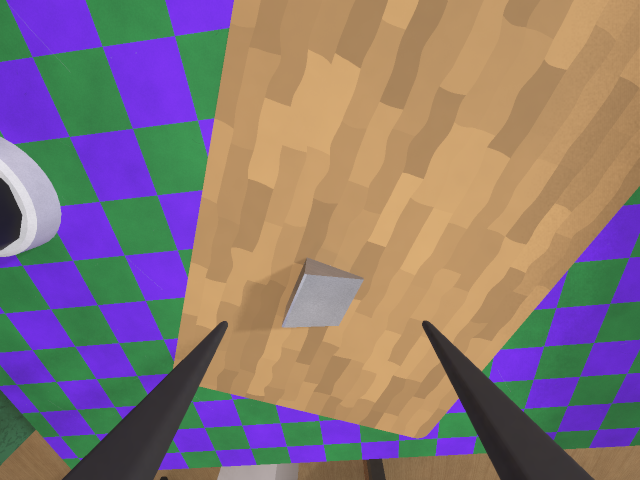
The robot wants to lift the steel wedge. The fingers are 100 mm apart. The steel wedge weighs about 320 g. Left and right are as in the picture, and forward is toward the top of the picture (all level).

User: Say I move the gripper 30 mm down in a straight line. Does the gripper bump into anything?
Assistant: No
